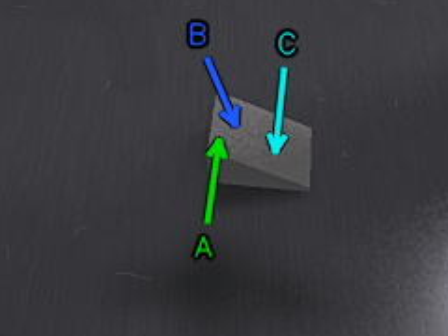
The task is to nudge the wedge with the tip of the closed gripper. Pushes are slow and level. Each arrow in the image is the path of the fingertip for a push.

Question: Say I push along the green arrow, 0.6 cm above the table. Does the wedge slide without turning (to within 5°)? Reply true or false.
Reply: false
